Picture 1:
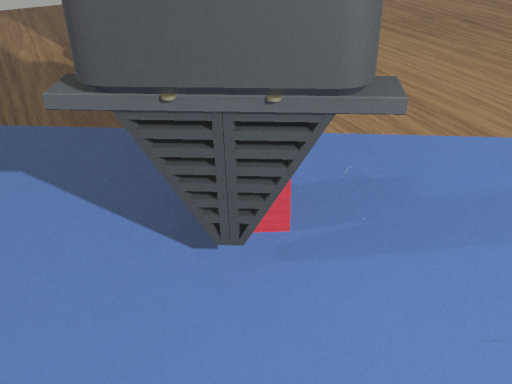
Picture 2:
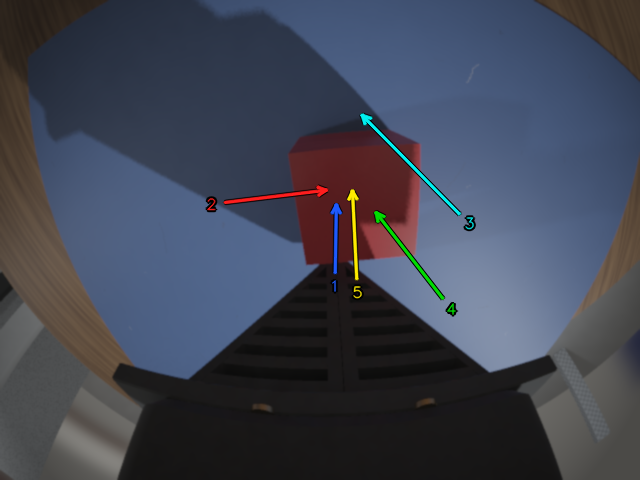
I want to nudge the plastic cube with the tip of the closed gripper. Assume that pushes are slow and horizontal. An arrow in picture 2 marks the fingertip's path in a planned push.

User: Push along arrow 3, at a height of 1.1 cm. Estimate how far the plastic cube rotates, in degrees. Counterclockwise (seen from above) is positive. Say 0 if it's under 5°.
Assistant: 30
